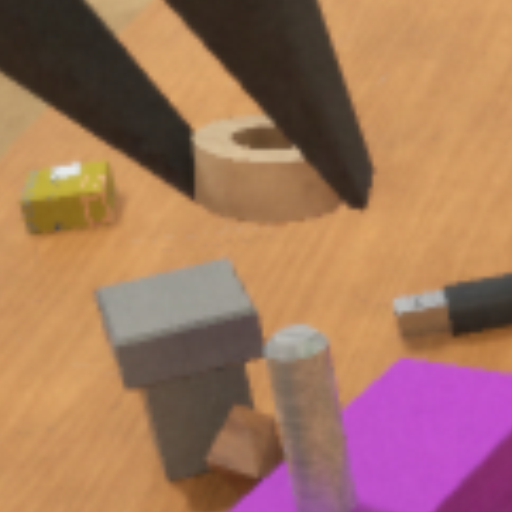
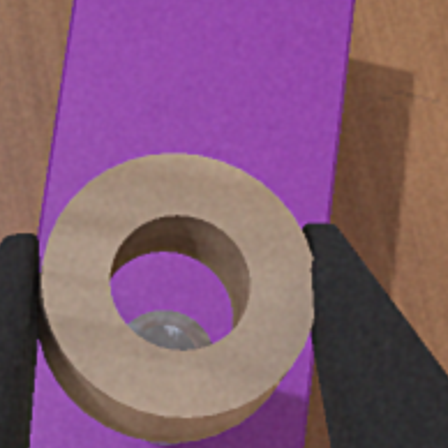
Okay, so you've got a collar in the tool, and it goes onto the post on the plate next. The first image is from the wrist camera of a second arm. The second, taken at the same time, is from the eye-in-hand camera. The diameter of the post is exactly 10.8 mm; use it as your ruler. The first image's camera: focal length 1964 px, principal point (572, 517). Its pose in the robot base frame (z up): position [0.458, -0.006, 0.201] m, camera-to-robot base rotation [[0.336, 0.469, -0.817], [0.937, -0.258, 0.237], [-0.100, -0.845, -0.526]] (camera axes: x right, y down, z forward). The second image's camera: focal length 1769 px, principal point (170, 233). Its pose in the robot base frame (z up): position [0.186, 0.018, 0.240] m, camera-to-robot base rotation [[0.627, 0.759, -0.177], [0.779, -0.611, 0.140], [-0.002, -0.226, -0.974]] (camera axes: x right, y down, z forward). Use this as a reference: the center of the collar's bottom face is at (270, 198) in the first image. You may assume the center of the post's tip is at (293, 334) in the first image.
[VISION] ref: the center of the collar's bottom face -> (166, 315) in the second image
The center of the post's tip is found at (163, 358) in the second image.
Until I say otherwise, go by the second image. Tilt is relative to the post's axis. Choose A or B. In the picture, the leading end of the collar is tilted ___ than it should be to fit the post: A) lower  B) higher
A
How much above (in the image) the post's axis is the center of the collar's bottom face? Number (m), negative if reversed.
+0.0001
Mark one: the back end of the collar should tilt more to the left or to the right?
left
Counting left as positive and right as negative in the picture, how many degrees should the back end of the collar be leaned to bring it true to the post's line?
7.2°
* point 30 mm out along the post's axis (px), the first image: (260, 162)
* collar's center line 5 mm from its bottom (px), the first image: (269, 167)
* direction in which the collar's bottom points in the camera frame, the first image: [-0.05, 0.88, 0.47]
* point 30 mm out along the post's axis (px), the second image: (161, 303)
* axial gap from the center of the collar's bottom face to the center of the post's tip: 0.0240 m
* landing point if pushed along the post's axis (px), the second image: (167, 357)
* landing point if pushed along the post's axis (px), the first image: (296, 334)
